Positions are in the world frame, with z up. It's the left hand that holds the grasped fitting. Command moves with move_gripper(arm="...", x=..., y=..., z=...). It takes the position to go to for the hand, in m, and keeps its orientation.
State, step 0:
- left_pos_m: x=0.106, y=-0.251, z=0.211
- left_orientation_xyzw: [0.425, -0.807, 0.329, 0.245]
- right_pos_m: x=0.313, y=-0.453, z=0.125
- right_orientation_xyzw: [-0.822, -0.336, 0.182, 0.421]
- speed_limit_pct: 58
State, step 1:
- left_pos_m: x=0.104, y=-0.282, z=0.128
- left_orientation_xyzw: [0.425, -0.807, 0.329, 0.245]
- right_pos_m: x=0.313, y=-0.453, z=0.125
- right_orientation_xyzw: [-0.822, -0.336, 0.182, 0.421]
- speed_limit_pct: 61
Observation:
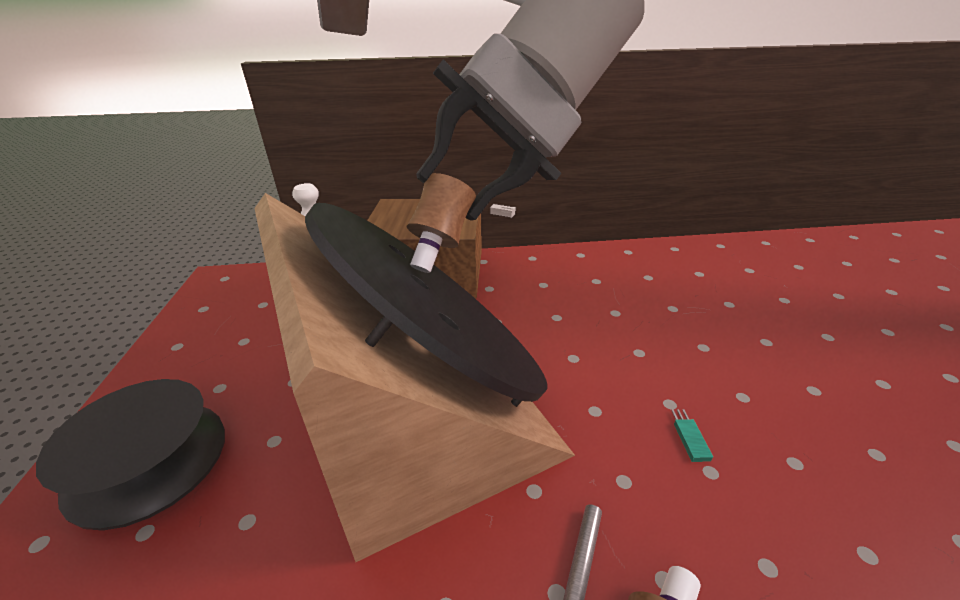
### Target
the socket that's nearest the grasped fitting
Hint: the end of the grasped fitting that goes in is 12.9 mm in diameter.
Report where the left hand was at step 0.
x=0.106, y=-0.251, z=0.211
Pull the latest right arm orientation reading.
[-0.822, -0.336, 0.182, 0.421]
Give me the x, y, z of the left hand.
x=0.104, y=-0.282, z=0.128
